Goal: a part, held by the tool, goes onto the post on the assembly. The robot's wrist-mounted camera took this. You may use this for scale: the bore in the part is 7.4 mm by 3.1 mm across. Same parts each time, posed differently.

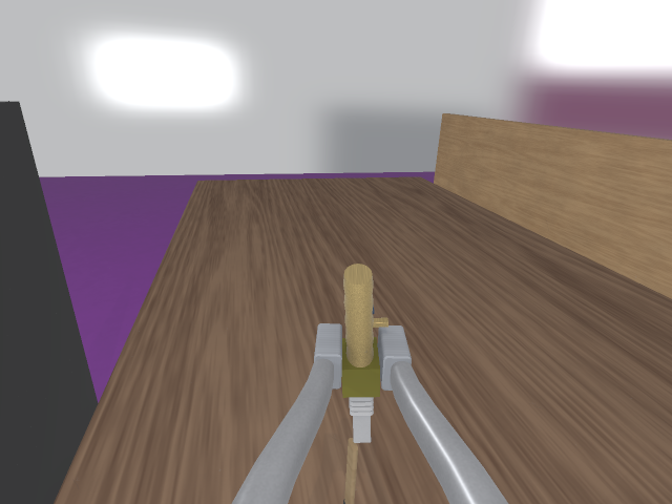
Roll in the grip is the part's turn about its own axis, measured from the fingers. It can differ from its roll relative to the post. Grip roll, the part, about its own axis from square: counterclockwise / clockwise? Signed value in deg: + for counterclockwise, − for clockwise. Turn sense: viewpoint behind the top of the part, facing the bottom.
0

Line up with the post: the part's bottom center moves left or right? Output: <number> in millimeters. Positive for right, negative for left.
-3.2

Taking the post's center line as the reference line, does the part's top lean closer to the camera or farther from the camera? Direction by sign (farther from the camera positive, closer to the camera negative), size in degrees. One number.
-3

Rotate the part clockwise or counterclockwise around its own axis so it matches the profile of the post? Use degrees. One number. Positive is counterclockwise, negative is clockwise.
22

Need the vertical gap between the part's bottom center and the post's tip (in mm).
4.0

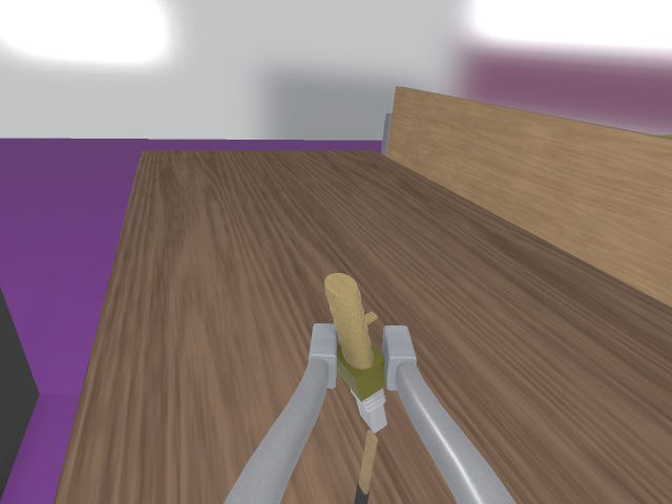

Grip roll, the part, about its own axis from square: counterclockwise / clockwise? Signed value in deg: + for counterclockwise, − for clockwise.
31

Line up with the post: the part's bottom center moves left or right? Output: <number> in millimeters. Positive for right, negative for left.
0.8

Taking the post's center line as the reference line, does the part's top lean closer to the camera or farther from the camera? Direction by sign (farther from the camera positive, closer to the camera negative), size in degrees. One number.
-10

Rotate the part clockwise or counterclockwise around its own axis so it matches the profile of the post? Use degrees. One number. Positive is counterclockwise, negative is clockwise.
-1

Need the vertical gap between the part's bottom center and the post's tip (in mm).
11.7

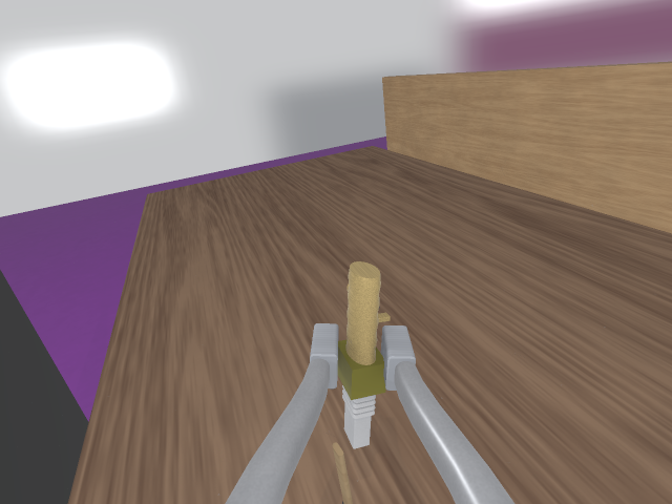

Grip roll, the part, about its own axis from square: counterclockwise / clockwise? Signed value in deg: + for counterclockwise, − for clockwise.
20

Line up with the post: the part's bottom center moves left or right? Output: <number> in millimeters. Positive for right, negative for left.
-8.4

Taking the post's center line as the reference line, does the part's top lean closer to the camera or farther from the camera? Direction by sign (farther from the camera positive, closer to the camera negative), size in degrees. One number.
4

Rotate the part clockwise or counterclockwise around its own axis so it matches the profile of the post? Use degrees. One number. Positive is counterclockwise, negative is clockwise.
10

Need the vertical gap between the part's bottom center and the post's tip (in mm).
0.9

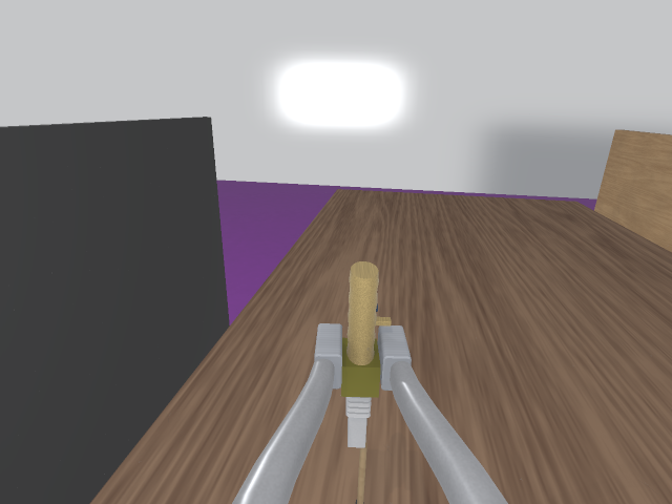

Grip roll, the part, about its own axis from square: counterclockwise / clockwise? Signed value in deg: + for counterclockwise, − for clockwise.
0

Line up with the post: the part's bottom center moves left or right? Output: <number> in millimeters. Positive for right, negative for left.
3.3

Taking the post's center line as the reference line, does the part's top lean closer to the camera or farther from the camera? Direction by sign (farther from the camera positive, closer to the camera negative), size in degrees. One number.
0

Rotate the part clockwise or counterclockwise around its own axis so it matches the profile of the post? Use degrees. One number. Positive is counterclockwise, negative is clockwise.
0

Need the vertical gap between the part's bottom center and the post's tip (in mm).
2.5

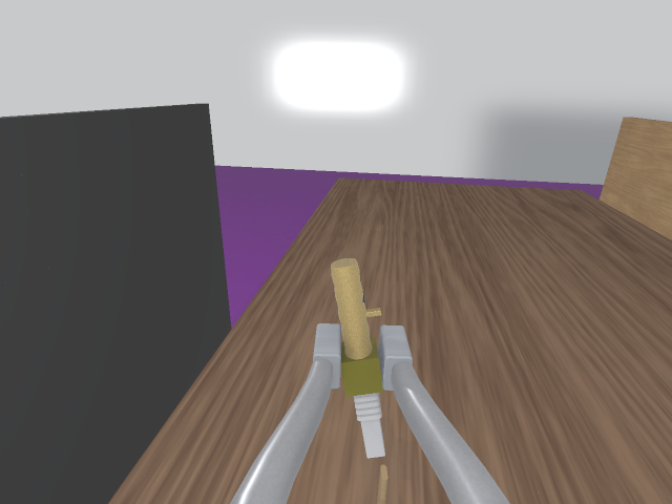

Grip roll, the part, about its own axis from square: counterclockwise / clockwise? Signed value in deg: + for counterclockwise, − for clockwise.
-1

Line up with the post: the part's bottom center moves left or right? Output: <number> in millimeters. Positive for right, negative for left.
4.2

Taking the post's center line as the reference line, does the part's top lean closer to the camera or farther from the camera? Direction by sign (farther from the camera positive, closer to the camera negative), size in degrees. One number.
11

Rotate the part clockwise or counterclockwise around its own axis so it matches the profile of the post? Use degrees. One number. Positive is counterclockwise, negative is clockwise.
0

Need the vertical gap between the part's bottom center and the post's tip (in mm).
8.9

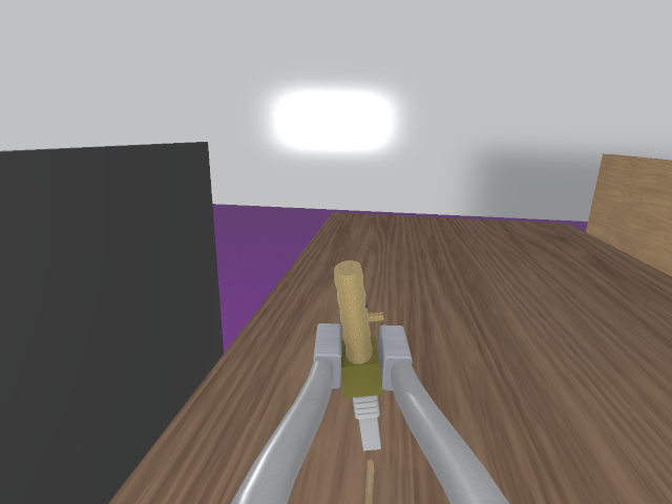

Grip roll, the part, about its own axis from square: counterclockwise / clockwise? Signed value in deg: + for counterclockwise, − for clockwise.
0

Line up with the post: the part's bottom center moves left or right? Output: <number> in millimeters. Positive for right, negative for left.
0.3

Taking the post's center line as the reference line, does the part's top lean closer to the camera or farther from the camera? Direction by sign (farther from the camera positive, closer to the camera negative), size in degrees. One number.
-2

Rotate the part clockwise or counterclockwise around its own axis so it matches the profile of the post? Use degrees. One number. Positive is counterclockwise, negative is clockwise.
1

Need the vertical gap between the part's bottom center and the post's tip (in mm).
9.9

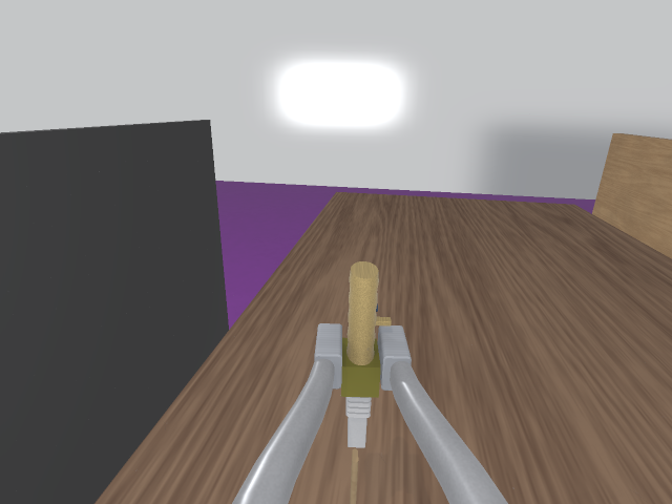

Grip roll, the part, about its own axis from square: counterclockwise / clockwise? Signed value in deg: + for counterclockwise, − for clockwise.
0

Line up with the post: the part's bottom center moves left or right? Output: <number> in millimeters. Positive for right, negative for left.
0.0

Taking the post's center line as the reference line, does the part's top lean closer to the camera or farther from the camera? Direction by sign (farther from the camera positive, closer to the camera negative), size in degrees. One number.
0

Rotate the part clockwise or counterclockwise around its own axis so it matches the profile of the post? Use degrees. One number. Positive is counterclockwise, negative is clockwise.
0

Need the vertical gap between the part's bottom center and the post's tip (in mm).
10.4

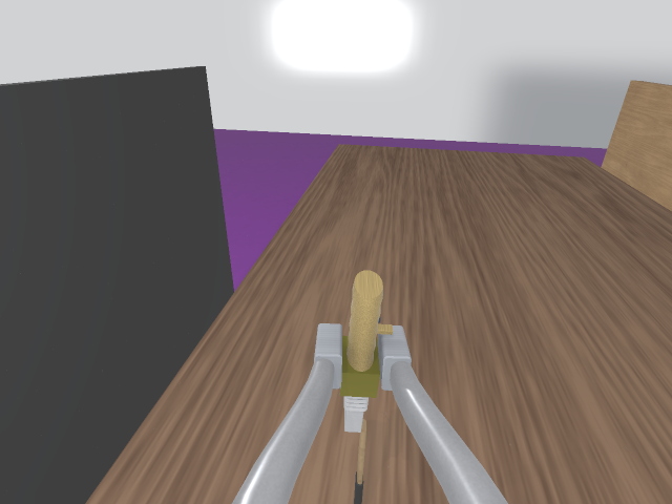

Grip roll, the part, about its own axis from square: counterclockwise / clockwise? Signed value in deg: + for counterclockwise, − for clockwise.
0

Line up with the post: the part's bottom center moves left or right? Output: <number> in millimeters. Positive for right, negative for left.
5.0

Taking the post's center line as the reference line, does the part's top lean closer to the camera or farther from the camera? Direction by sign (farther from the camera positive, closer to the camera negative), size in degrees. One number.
-5

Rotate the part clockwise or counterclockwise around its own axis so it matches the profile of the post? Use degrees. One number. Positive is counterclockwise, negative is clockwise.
0

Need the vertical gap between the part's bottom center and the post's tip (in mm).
4.1
